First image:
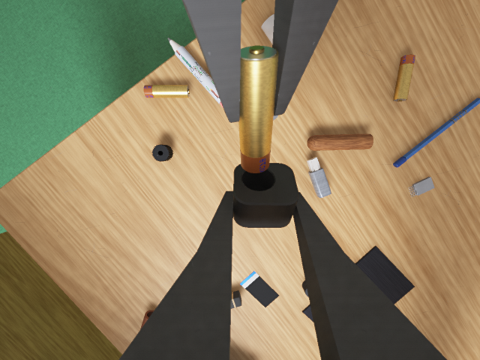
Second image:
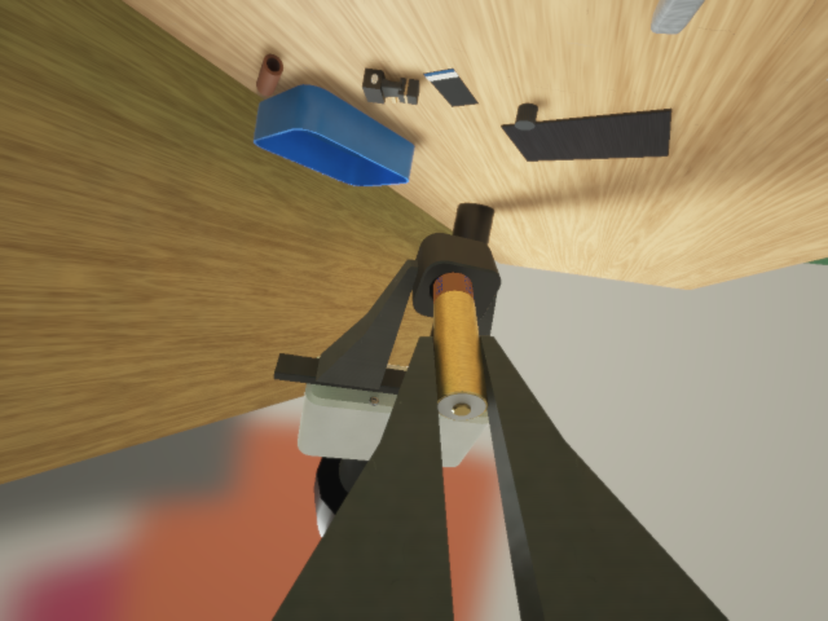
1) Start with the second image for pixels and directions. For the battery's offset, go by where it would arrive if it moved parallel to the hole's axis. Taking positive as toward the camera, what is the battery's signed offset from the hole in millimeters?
+5 mm
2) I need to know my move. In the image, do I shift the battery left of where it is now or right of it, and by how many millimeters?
Left of it, 1 mm
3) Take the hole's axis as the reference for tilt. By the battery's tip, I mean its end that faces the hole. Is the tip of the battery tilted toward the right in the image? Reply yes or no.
yes
